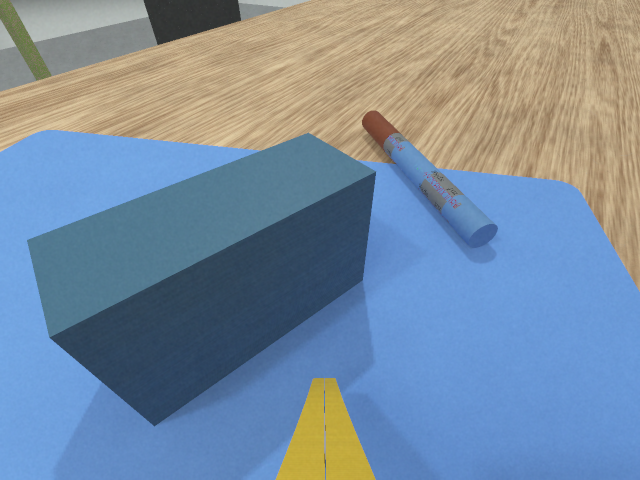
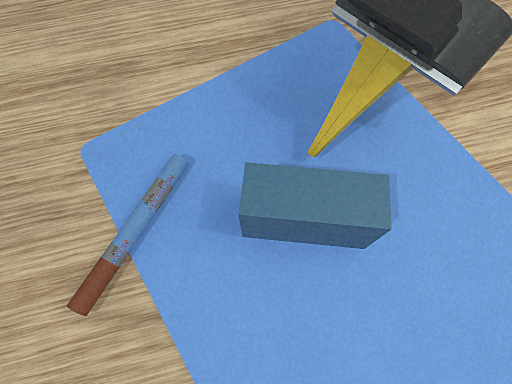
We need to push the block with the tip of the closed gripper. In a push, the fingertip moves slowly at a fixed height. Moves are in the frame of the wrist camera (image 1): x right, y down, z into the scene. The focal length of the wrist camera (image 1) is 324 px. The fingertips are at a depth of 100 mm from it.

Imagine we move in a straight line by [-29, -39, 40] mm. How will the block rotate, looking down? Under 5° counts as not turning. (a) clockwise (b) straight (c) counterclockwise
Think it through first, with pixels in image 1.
The push goes from [324, 387] to [255, 255].
In image 1, it goes mostly up.
The center of mass is at [238, 265]. Projected to the push's height, it's at [244, 283].
The push's line passes right of the center of mass.
Pushing up, right of the center of mass, turns it counterclockwise.
Answer: c

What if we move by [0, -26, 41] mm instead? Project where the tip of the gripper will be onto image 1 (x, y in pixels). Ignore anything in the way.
[323, 285]

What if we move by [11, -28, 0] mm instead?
[361, 296]

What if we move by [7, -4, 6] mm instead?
[344, 366]

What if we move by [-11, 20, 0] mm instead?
[290, 453]

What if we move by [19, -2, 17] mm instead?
[377, 360]
